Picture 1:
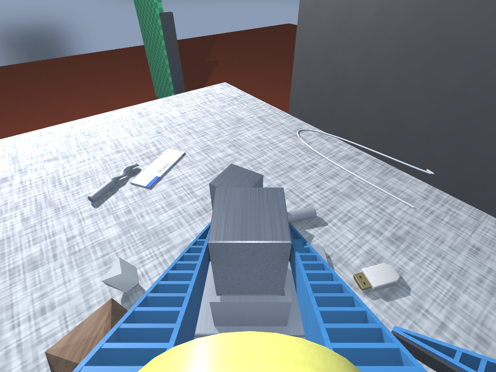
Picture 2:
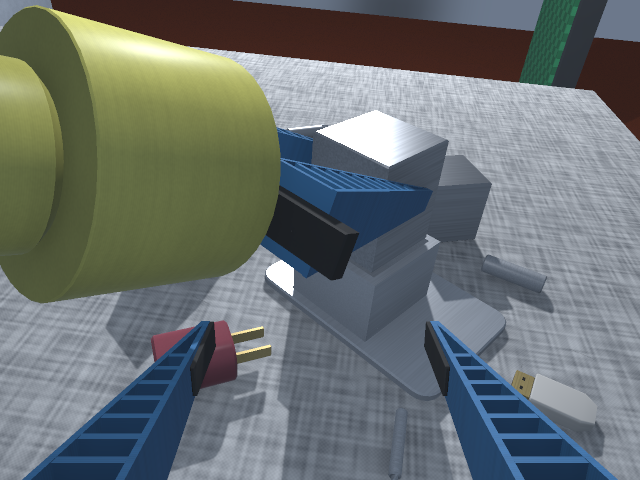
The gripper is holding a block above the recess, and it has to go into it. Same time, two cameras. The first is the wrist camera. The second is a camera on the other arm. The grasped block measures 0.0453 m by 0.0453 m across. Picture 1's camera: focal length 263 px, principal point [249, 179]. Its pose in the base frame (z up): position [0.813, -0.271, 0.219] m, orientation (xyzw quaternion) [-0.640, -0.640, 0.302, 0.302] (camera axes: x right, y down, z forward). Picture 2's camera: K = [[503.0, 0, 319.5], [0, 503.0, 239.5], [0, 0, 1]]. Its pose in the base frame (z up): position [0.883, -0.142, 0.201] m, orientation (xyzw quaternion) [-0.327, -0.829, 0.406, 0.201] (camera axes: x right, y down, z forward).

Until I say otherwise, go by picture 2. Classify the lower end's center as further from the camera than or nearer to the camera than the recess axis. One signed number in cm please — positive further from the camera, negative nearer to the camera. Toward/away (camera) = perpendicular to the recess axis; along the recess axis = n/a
-0.05
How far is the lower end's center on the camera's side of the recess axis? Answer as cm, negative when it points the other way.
0.05
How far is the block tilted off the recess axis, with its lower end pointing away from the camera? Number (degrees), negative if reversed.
0
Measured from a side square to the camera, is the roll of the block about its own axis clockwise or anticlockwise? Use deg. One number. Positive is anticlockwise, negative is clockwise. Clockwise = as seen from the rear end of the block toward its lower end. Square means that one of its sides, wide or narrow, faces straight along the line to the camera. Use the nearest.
-36
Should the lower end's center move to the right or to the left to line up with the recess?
right
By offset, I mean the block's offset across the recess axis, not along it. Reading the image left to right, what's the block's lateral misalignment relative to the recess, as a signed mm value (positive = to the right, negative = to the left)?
-1.2 mm
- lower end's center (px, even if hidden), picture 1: [249, 265]
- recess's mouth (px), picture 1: [250, 265]
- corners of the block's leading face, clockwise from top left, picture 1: [222, 241], [276, 241], [282, 293], [217, 293]
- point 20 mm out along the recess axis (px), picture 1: [250, 249]
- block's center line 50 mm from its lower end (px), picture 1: [249, 220]
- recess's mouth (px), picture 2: [368, 237]
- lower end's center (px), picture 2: [366, 235]
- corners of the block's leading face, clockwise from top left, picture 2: [309, 232], [362, 204], [423, 238], [371, 272]
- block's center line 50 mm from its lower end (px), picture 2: [379, 150]
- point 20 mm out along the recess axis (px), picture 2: [373, 206]
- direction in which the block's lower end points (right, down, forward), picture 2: [-0.07, 0.81, 0.59]
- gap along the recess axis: 0.17 cm
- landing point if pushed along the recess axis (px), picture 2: [366, 237]
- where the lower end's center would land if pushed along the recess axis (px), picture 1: [249, 266]
